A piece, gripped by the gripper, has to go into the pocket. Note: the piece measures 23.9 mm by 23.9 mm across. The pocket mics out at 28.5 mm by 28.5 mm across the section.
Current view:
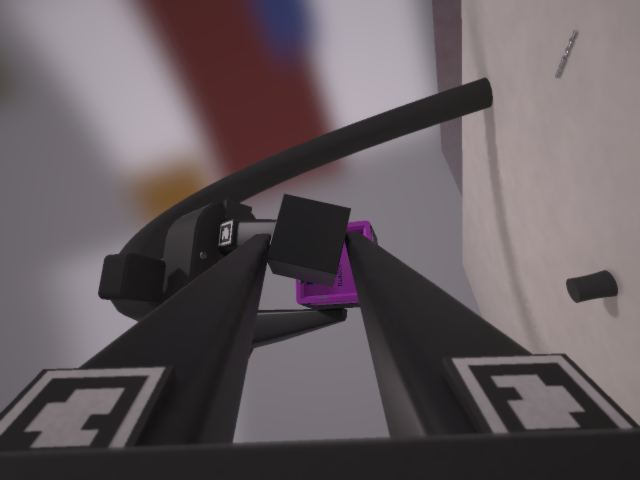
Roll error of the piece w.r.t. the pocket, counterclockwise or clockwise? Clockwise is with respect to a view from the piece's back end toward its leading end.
Clockwise
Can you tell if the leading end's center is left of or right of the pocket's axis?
Left
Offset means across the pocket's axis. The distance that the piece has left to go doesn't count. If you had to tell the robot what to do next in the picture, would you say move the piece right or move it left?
I'd say move it right.
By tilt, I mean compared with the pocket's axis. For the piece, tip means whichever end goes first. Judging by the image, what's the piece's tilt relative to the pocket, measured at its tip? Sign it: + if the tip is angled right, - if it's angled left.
-17°
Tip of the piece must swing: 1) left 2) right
2
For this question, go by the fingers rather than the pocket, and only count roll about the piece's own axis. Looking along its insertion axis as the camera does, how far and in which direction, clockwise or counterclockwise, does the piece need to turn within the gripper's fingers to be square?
It needs to turn 14° counterclockwise in the fingers.
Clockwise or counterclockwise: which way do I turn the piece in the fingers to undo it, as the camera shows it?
counterclockwise
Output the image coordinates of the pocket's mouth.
[333, 261]
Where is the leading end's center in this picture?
[309, 251]
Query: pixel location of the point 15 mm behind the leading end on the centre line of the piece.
[309, 240]
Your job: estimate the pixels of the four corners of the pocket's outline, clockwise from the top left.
[302, 235], [362, 228], [367, 291], [303, 296]
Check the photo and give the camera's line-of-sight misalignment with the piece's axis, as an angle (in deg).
15
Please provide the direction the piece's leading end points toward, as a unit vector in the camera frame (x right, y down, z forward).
[-0.03, 0.30, 0.95]
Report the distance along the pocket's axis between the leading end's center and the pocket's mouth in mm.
19.8 mm
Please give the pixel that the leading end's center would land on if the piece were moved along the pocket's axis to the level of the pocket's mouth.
[322, 263]
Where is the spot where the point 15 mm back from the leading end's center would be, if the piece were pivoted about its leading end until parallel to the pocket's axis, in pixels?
[297, 241]
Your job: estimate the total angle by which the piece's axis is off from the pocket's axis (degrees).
17
